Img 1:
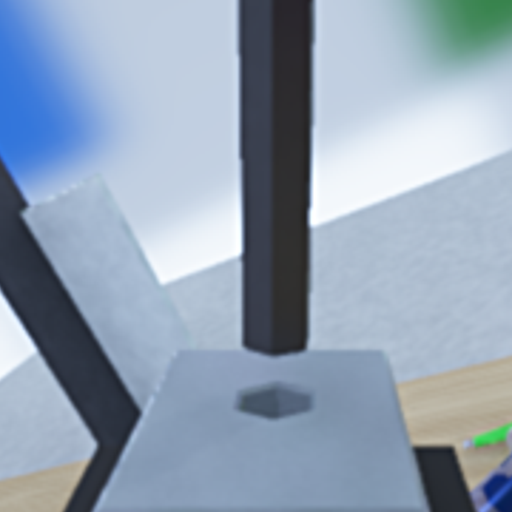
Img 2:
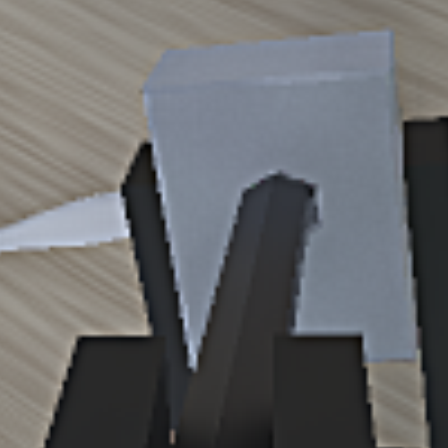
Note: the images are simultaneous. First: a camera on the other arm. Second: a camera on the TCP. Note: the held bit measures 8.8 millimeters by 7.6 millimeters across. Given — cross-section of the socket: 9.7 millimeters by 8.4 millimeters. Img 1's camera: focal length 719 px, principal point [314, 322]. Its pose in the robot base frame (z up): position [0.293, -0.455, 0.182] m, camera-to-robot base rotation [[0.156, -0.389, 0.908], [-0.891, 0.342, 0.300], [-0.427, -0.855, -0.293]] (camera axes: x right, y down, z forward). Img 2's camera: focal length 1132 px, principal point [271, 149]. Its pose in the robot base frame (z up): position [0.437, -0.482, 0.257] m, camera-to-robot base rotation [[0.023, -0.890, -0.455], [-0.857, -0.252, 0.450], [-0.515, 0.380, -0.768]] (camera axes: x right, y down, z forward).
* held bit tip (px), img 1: [276, 346]
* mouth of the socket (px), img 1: [275, 399]
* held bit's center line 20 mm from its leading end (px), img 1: [277, 178]
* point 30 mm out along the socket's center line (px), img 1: [270, 141]
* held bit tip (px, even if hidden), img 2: [276, 206]
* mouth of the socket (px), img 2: [283, 209]
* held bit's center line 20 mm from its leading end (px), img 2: [259, 287]
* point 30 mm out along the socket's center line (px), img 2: [254, 338]
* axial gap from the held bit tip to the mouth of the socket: 6 mm
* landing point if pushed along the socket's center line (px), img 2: [280, 186]
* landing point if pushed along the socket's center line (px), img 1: [277, 388]

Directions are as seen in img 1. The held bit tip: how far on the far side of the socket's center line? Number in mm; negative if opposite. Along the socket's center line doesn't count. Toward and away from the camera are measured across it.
3

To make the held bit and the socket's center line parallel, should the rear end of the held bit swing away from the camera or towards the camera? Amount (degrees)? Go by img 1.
1° towards

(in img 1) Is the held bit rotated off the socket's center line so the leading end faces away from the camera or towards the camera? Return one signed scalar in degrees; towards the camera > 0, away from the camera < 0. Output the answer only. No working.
1
